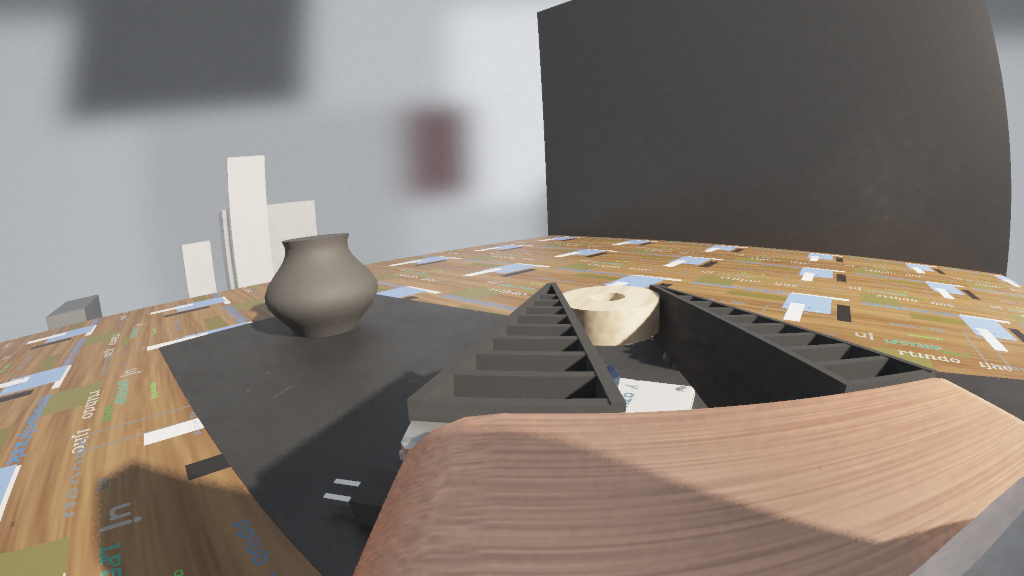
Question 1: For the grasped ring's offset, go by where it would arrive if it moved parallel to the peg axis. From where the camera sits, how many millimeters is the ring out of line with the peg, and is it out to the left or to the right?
1.0 mm, to the right
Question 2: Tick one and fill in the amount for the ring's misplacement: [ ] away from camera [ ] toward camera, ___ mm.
Toward camera, 4.4 mm
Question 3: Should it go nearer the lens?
No
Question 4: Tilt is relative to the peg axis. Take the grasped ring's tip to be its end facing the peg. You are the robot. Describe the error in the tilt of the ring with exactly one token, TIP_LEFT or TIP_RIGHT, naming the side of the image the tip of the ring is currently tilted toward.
TIP_RIGHT
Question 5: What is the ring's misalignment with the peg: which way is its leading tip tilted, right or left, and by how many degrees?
Right, 2 degrees
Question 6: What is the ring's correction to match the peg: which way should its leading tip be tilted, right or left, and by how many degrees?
Left, 2 degrees
